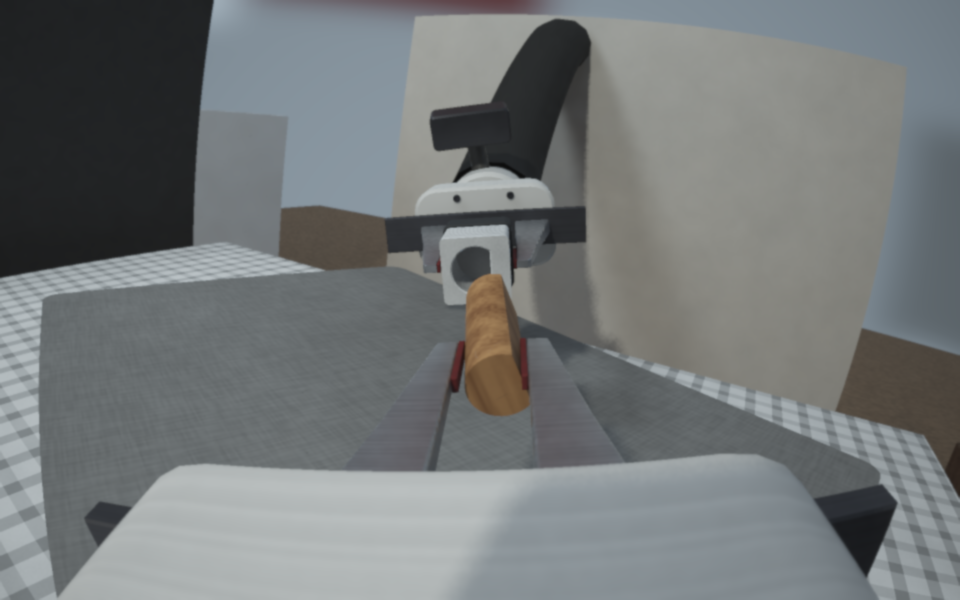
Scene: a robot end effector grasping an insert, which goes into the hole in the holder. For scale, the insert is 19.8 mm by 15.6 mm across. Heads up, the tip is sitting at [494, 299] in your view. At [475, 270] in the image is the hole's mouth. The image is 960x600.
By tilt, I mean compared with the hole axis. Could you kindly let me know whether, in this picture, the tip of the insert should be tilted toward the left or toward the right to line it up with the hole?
The tip should be tilted toward the right.

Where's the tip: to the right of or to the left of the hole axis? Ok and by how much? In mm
right, 10 mm

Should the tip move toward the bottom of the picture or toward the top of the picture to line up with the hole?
down

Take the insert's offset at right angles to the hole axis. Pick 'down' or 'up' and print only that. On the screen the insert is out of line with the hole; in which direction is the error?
up

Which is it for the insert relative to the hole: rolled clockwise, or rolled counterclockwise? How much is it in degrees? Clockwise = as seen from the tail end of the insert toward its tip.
counterclockwise, 17 deg

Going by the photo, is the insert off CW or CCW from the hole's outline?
It's off 17° CCW.

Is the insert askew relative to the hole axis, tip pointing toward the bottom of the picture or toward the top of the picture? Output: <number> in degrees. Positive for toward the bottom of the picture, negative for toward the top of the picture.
-7

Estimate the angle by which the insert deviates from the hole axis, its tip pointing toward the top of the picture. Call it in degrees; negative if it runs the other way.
7

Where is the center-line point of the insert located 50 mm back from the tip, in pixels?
[501, 376]

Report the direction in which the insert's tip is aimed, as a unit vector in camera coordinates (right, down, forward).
[-0.02, -0.42, 0.91]

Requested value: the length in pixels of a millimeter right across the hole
2.2

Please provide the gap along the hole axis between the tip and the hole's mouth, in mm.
56 mm

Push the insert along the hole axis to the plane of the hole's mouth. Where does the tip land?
[497, 261]
